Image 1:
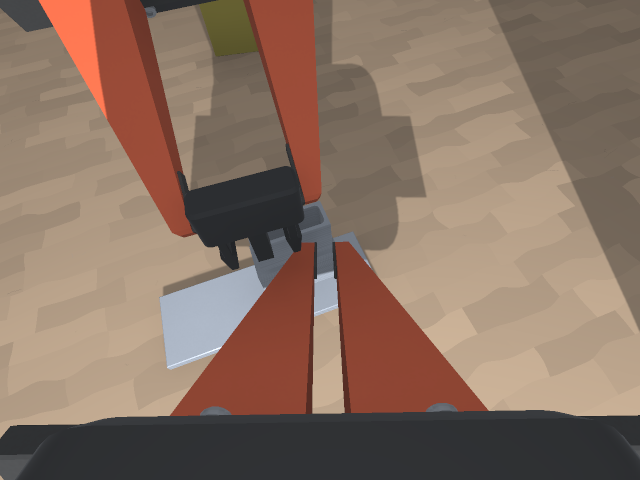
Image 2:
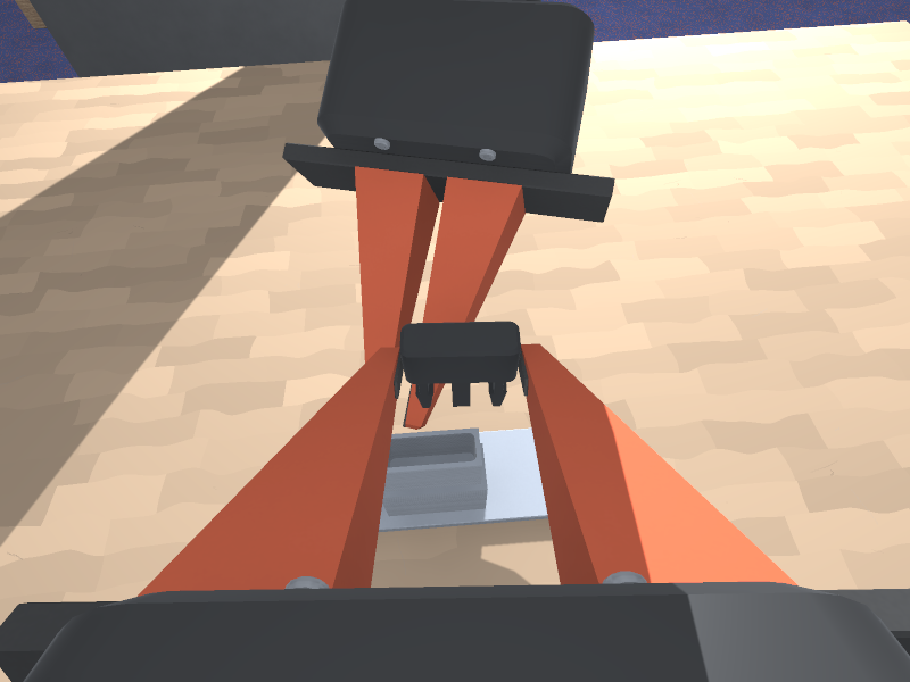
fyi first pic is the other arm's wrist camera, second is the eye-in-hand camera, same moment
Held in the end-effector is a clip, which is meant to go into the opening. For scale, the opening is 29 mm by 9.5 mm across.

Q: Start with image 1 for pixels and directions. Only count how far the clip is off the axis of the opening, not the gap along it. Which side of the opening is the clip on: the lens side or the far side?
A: the lens side

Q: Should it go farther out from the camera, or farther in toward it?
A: Farther out from the camera, 14 mm.

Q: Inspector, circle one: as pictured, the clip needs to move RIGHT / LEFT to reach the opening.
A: Right

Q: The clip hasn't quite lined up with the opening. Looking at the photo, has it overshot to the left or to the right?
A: It has overshot to the left.

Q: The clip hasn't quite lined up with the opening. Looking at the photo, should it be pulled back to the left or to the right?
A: It should be pulled back to the right.

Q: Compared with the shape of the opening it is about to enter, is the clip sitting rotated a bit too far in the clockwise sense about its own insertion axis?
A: Yes

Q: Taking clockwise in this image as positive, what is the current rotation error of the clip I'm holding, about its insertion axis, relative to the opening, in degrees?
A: +3°

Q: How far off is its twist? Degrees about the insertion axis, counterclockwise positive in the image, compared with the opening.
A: -3
